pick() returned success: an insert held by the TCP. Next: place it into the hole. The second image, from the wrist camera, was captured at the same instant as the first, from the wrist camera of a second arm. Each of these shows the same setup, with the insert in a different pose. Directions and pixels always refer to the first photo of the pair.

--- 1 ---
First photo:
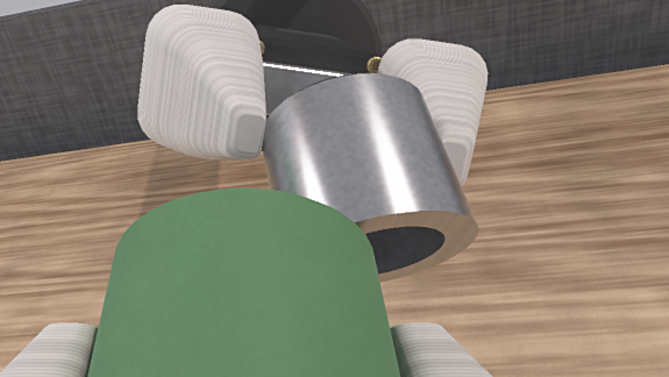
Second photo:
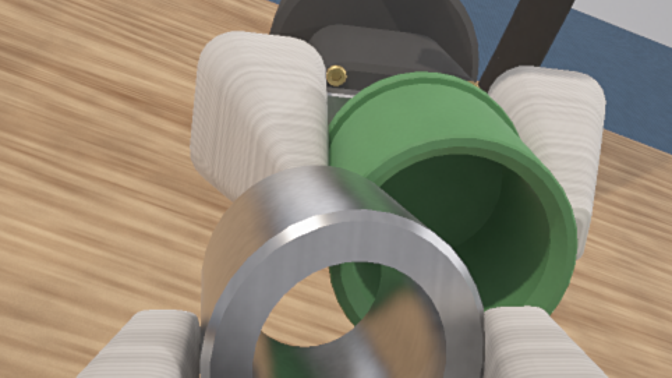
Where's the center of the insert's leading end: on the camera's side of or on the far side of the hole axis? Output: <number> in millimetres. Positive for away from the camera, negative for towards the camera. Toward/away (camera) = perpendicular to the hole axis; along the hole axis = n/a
5.7

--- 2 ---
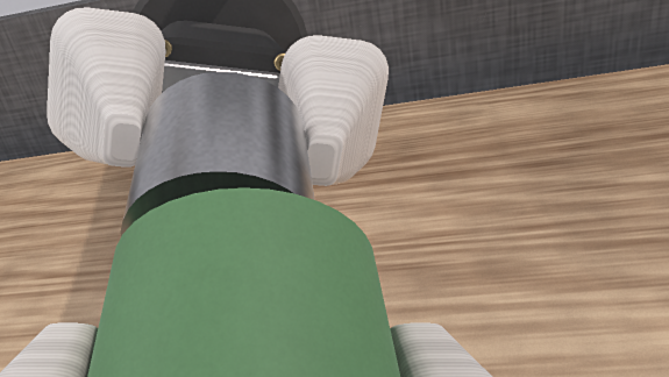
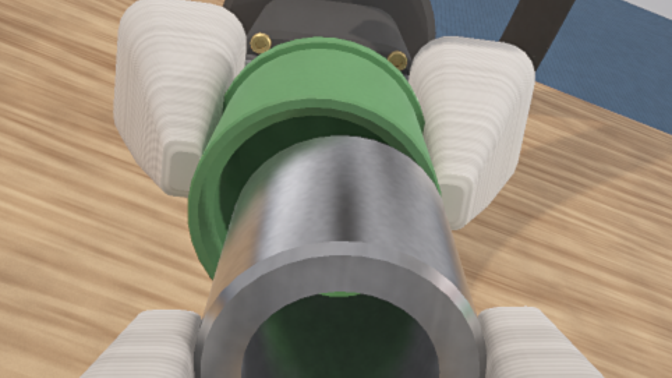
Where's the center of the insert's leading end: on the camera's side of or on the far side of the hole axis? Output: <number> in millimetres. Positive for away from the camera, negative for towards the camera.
-0.3

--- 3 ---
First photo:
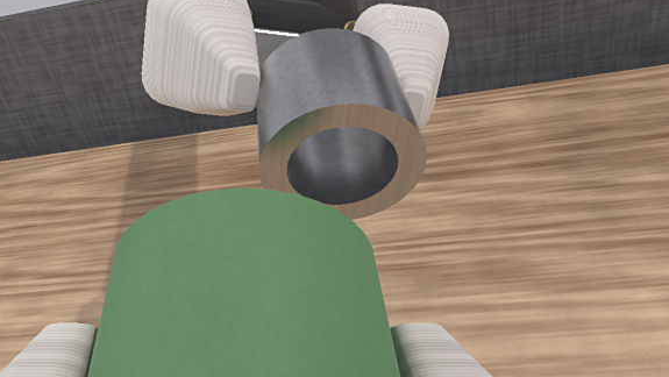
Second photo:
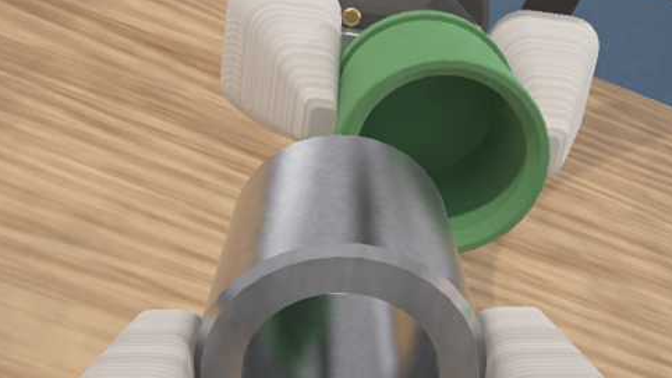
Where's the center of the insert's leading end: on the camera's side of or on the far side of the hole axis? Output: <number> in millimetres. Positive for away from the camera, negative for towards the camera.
4.9
